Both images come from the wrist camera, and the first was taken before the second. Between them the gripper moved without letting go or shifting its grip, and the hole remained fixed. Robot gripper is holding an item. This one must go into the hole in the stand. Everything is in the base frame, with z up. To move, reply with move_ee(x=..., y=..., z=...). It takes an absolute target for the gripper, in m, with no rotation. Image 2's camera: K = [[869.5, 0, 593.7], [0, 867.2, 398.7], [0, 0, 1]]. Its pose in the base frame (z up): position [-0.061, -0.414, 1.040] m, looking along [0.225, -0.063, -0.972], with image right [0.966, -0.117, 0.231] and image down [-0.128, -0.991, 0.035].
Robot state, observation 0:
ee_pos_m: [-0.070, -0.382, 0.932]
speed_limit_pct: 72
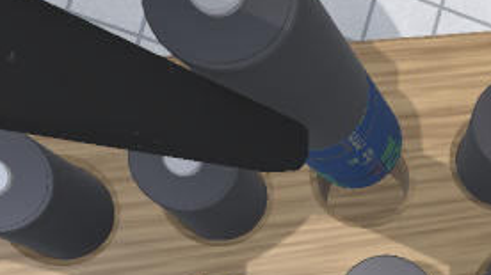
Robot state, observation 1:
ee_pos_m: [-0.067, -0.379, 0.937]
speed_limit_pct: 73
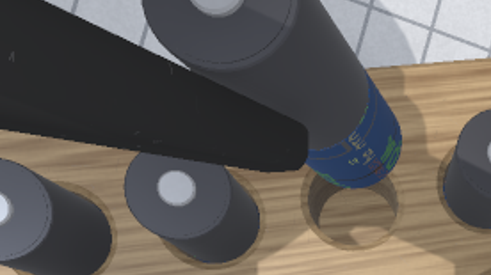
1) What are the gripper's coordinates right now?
[-0.067, -0.379, 0.937]
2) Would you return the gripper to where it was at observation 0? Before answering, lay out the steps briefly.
Now at [-0.067, -0.379, 0.937]
Move by [-0.003, -0.003, -0.005]
x: -0.067 - 0.003 = -0.070
y: -0.379 - 0.003 = -0.382
z: 0.937 - 0.005 = 0.932
Answer: move_ee(x=-0.070, y=-0.382, z=0.932)
